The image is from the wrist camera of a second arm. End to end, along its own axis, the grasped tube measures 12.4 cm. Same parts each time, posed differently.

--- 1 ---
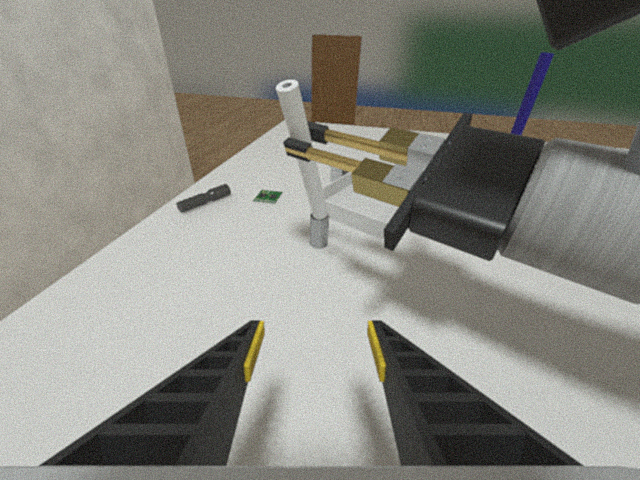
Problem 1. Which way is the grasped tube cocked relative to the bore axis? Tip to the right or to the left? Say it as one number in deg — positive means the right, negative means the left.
11

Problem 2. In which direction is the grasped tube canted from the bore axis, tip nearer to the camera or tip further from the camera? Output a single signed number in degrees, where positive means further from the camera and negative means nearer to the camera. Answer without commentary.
18

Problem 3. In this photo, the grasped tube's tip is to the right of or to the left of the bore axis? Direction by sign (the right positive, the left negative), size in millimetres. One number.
0.6
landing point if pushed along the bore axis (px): x=320, y=216

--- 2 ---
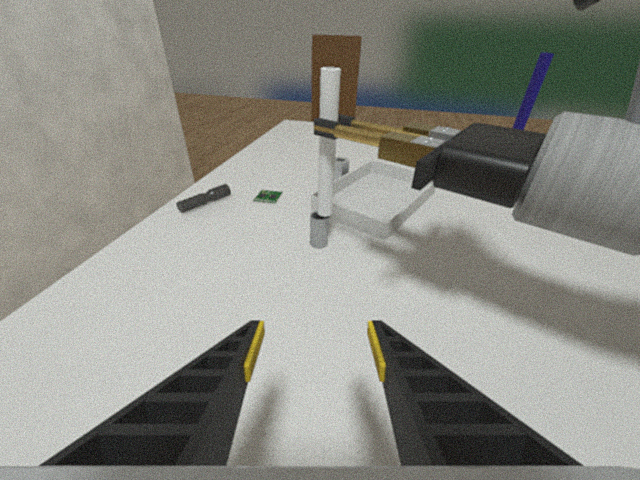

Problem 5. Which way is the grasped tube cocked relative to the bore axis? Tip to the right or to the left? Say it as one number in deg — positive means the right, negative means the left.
0

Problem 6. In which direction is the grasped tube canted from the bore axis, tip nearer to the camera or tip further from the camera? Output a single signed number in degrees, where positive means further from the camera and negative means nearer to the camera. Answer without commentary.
0

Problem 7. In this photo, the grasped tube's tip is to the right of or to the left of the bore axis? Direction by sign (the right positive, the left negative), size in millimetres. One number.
5.1
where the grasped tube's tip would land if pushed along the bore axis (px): x=324, y=214

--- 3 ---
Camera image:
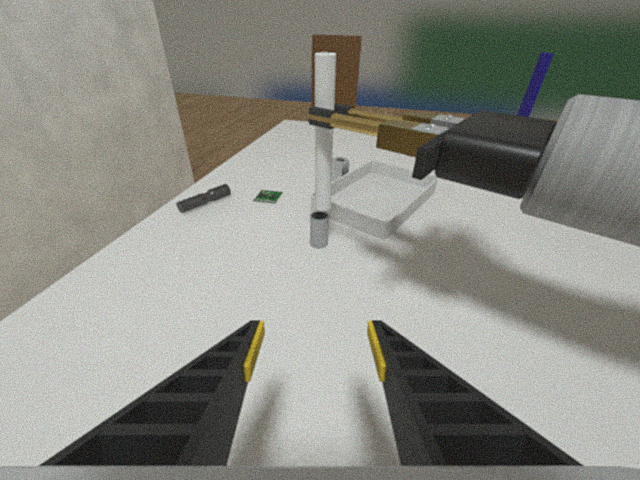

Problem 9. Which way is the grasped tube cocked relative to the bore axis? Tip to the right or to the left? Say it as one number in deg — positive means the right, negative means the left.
1

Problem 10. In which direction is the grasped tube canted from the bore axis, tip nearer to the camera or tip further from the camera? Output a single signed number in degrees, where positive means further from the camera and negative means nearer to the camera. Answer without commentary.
1

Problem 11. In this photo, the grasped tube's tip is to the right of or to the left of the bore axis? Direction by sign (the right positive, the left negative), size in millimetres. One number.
3.0
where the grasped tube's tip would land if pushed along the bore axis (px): x=322, y=217

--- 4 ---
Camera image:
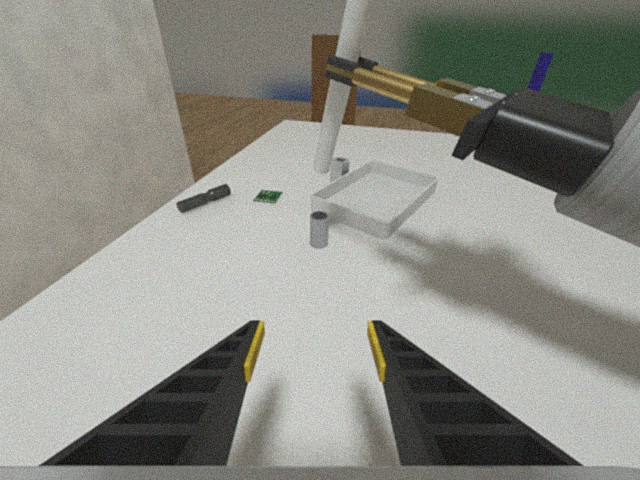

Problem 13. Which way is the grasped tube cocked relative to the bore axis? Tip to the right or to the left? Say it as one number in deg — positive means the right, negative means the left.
-10

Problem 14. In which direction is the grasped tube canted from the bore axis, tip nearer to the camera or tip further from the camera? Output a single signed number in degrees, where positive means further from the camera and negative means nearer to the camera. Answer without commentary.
15

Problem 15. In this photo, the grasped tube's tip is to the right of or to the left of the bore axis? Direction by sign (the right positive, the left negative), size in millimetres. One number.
0.1
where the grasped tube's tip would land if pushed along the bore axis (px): x=319, y=216

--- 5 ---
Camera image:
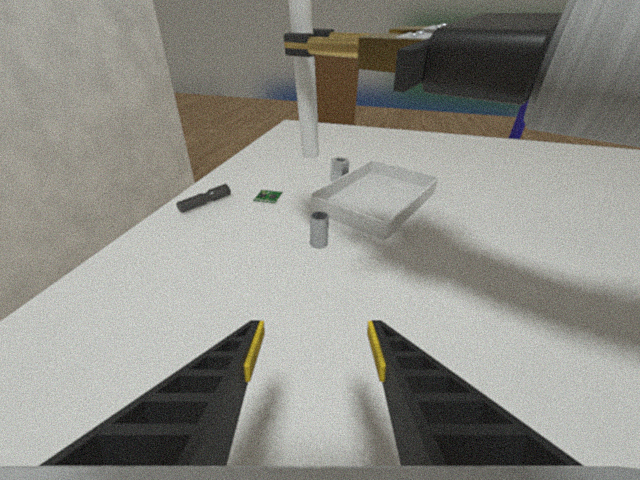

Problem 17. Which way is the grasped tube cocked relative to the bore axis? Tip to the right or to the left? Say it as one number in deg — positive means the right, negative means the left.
4

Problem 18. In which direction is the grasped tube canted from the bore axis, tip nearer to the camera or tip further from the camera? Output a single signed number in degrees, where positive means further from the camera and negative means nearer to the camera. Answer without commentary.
6

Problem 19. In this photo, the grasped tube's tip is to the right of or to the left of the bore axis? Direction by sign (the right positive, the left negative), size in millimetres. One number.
-8.9
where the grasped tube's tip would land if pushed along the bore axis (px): x=310, y=213

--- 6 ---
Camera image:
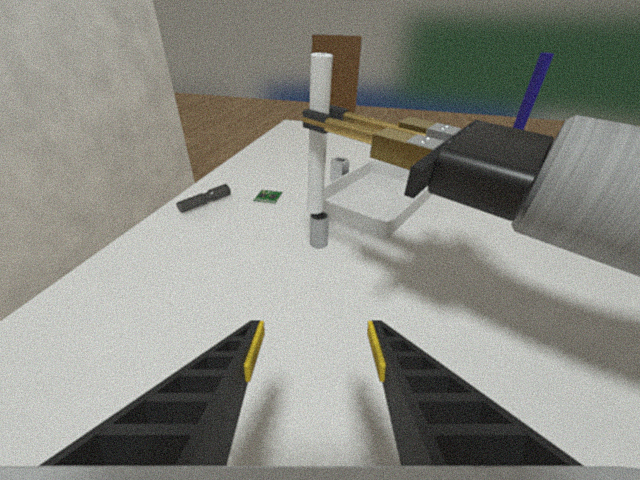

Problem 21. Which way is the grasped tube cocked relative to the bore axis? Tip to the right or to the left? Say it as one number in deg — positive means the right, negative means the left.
-1

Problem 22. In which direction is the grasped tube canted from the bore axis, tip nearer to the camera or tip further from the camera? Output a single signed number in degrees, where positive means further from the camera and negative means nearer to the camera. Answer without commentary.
3

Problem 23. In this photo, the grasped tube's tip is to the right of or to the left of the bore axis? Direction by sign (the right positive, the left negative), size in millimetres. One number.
-4.6
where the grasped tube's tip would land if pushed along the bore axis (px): x=314, y=220

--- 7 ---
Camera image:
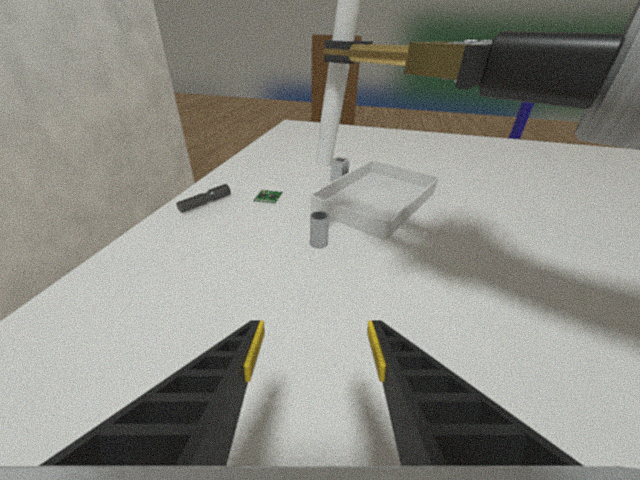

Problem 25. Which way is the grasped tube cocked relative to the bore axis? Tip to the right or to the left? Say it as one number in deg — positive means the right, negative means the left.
-7

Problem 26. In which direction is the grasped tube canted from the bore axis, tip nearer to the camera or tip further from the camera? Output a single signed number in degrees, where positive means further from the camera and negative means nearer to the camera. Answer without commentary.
3

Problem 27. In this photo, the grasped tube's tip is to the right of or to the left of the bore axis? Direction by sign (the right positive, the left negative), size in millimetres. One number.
2.2
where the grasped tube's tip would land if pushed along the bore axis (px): x=321, y=216

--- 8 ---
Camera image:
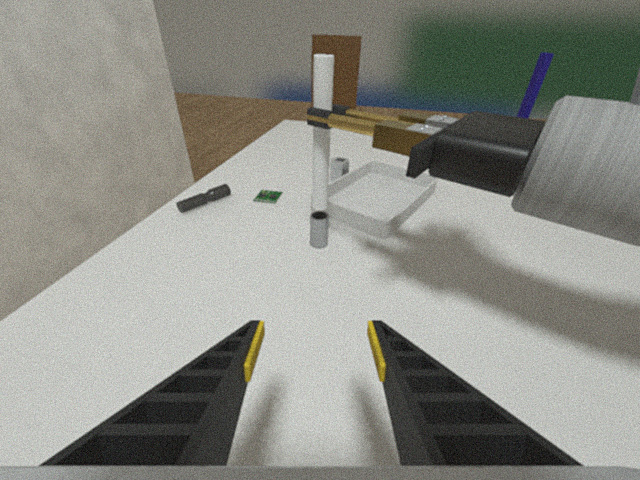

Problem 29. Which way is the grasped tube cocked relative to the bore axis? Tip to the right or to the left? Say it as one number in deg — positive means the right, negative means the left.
0

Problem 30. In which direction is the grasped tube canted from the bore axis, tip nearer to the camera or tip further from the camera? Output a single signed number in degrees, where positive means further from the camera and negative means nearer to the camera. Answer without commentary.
0

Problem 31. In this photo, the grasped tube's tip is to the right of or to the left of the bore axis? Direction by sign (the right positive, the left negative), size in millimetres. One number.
0.0
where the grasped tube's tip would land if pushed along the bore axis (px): x=319, y=215
